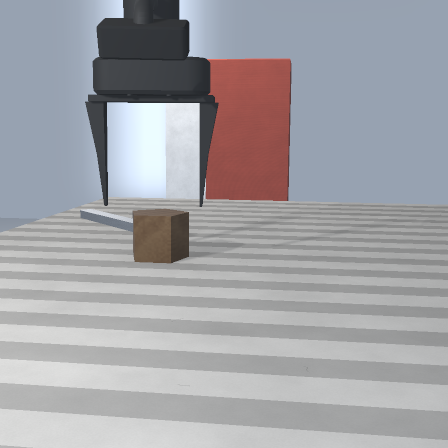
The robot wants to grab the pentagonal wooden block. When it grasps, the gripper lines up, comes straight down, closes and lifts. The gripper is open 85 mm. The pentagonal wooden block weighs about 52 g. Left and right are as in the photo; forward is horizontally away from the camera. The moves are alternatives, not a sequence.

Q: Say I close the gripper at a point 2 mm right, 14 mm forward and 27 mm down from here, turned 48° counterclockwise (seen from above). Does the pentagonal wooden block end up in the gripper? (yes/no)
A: yes

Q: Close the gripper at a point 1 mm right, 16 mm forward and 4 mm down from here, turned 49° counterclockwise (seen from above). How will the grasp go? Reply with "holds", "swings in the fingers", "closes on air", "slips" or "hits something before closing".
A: closes on air

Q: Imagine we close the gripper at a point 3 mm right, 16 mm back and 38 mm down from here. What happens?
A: The fingers miss it, and close on air.

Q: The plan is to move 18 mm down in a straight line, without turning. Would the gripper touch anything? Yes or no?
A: No

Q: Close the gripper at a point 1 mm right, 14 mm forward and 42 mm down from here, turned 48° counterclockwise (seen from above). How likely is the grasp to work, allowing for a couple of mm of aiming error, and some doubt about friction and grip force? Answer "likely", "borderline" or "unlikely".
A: likely

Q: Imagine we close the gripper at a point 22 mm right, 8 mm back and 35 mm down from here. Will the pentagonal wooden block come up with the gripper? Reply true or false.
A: false
